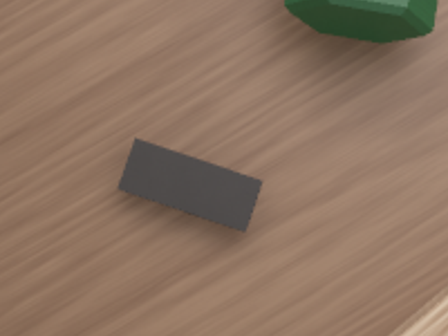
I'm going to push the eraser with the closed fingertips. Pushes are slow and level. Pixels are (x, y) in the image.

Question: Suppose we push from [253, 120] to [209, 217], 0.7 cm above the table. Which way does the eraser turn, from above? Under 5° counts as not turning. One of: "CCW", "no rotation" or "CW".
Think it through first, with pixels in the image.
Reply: In the image, it goes mostly down.
The center of mass is at [191, 185].
The push's line passes right of the center of mass.
Pushing down, right of the center of mass, turns it clockwise.
Answer: CW
